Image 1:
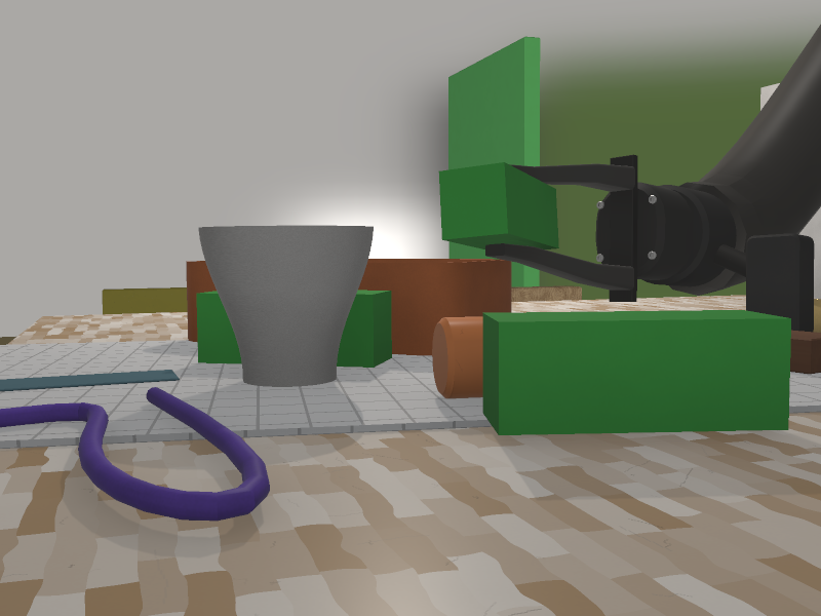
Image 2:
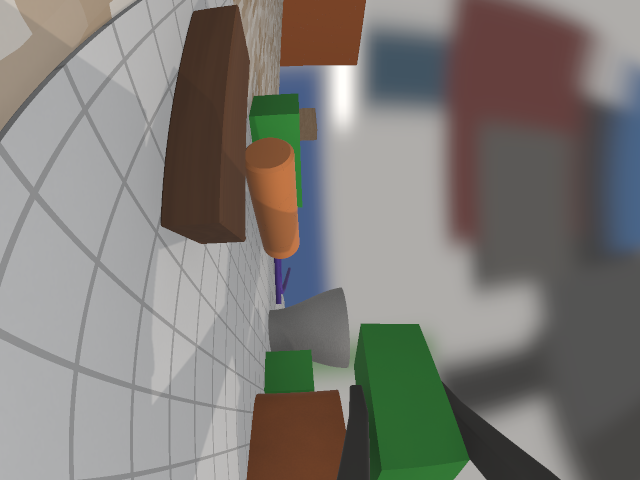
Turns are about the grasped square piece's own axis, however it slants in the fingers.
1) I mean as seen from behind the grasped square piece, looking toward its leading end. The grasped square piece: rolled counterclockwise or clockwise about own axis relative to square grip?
clockwise

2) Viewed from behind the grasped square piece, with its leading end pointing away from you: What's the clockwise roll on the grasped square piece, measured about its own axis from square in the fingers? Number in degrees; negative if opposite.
4
